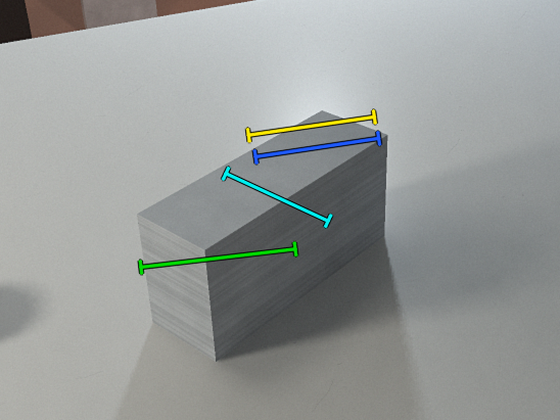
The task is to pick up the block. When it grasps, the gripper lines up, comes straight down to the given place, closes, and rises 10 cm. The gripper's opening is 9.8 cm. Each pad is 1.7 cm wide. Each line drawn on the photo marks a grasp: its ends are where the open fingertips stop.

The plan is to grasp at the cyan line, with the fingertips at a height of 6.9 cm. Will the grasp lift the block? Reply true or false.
true
